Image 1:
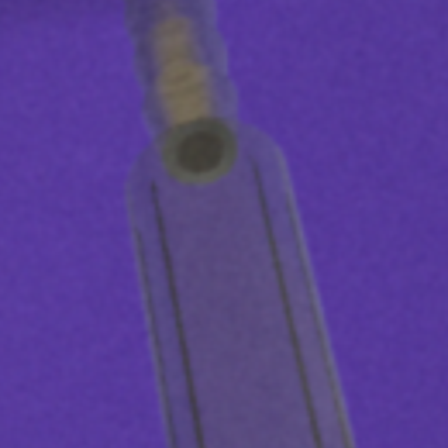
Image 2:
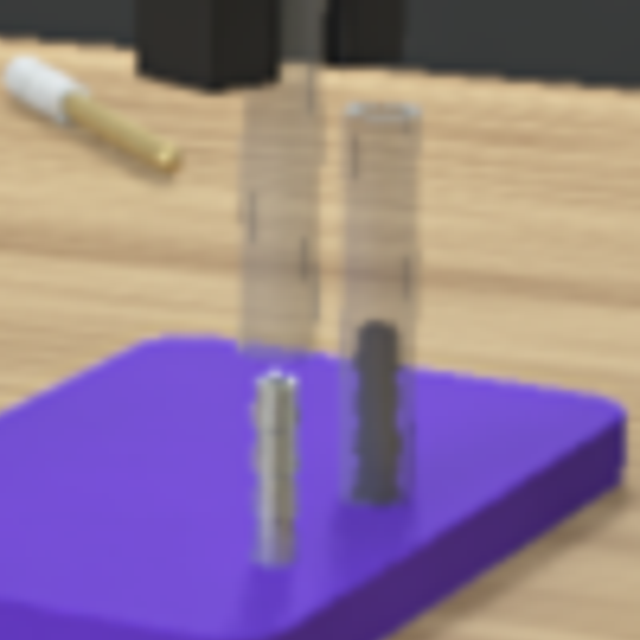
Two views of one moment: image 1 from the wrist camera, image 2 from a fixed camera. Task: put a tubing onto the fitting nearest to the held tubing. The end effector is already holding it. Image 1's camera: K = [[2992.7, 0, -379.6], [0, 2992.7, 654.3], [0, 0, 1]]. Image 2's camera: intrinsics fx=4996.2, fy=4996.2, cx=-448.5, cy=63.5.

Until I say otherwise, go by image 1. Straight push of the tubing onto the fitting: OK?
Yes. It's lined up and straight, so slide it straight on.
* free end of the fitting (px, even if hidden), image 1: [200, 152]
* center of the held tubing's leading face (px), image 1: [205, 184]
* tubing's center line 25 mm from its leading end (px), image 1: [258, 439]
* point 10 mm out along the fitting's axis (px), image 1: [220, 244]
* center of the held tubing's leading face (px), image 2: [277, 352]
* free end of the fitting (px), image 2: [276, 380]
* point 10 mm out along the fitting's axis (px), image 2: [277, 301]
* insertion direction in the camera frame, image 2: [0.02, 0.98, 0.21]
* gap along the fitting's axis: 3.6 mm
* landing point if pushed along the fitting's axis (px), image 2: [277, 380]
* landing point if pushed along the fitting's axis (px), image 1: [198, 152]
